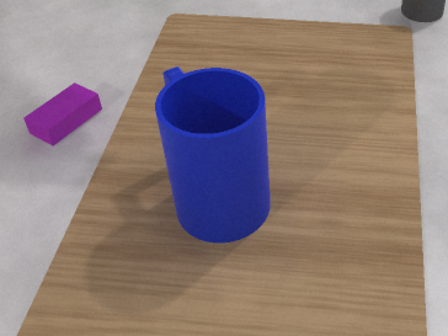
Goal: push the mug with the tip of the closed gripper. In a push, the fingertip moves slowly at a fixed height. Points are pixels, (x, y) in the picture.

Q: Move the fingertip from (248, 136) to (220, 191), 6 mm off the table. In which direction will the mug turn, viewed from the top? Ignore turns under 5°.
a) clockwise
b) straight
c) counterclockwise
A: b
